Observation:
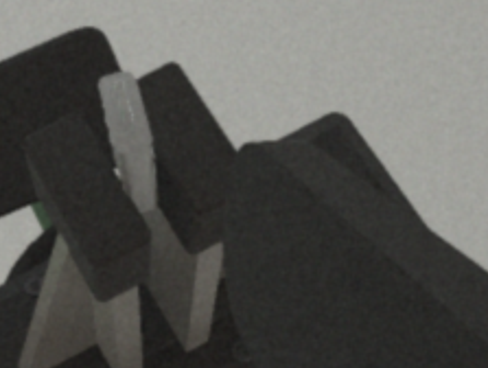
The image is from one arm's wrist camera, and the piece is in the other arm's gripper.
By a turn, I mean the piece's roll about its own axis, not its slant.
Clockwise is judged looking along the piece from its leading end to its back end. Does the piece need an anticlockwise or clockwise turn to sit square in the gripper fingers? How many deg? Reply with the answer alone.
anticlockwise, 15.8°
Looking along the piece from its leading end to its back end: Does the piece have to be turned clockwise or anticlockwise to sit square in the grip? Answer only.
anticlockwise
